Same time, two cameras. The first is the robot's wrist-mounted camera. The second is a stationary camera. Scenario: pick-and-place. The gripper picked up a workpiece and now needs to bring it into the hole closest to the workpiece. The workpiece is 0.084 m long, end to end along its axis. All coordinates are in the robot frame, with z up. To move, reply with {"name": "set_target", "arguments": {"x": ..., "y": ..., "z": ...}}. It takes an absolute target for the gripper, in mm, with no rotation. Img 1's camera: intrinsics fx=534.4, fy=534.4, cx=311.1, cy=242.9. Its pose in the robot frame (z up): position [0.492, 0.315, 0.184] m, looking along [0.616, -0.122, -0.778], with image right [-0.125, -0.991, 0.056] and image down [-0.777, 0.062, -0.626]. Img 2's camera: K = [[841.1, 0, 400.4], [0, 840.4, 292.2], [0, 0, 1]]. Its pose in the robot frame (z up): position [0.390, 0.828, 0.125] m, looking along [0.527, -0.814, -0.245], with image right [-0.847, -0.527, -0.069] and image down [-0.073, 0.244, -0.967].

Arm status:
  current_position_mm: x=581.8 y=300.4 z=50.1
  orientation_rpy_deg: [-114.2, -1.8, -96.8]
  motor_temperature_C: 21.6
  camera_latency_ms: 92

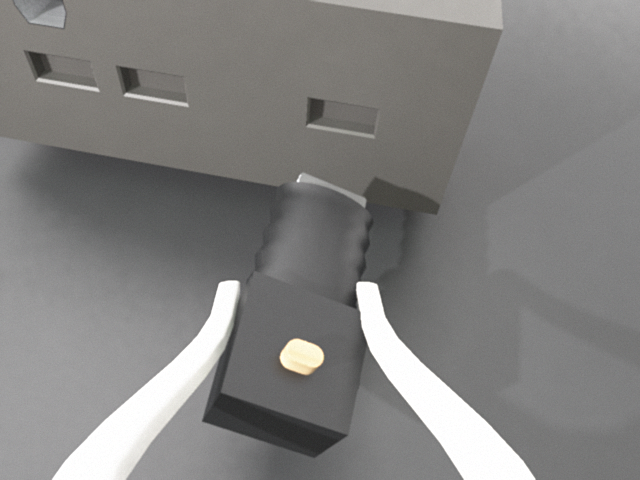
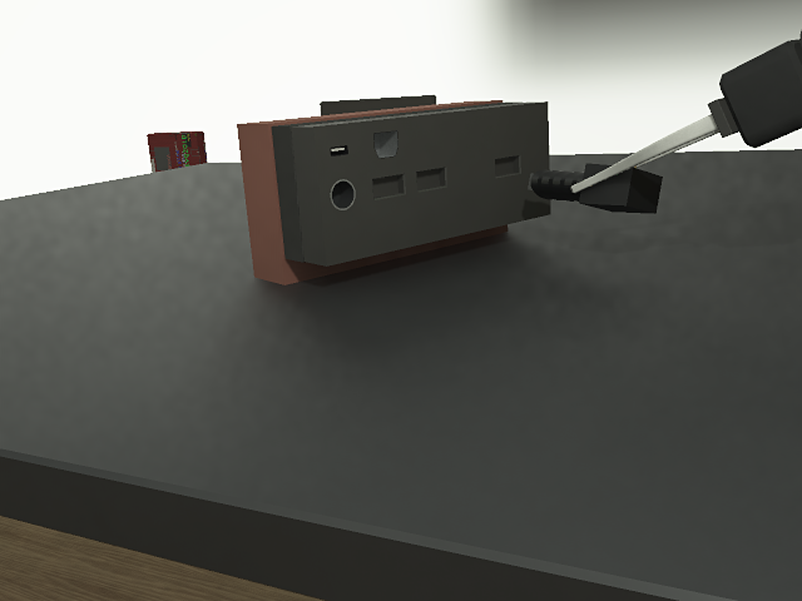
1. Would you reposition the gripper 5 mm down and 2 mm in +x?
{"name": "set_target", "arguments": {"x": 583.8, "y": 300.4, "z": 45.1}}

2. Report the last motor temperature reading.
21.6 C

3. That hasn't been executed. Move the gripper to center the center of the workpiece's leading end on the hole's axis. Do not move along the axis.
{"name": "set_target", "arguments": {"x": 582.0, "y": 301.1, "z": 61.5}}
